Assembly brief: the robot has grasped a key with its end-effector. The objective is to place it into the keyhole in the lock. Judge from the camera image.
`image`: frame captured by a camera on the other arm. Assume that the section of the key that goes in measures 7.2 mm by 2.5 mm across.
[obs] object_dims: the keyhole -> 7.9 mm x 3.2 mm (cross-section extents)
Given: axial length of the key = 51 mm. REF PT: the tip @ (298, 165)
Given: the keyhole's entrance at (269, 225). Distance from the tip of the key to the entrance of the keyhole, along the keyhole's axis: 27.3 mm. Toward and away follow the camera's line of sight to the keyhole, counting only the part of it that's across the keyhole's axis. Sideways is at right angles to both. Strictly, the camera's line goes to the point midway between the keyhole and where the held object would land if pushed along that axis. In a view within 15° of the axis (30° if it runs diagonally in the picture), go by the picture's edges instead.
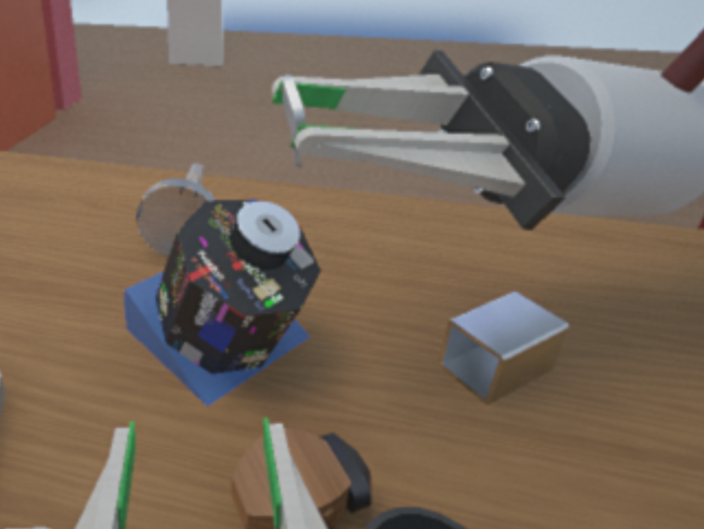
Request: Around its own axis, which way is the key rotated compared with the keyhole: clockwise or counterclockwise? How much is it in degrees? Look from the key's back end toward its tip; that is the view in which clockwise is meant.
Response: Unclear from this view: probably between 33° clockwise and 14° counterclockwise. I'd look again from closer, or from another side.
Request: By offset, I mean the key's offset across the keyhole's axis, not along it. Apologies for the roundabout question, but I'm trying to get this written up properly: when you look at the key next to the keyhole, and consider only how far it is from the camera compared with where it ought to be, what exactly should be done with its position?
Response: Move it closer to the camera
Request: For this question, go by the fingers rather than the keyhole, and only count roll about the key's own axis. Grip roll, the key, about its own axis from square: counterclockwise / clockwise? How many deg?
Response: Hard to tell from this view: probably between 41° clockwise and 5° counterclockwise. I'd look again from closer, or from another side.
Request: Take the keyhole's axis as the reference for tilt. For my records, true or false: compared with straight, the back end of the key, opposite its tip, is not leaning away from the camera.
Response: True
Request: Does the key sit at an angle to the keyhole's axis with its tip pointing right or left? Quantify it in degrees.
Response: Right, 15°
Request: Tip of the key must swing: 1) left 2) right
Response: 1
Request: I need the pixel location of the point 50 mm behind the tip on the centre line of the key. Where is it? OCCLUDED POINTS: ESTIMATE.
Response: (293, 94)
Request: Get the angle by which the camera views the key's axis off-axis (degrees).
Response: 31°
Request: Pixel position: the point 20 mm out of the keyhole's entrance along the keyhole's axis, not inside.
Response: (284, 195)
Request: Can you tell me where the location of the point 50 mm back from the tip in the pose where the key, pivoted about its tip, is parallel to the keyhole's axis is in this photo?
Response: (346, 70)
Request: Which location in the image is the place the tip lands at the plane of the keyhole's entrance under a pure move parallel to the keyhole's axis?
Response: (276, 207)
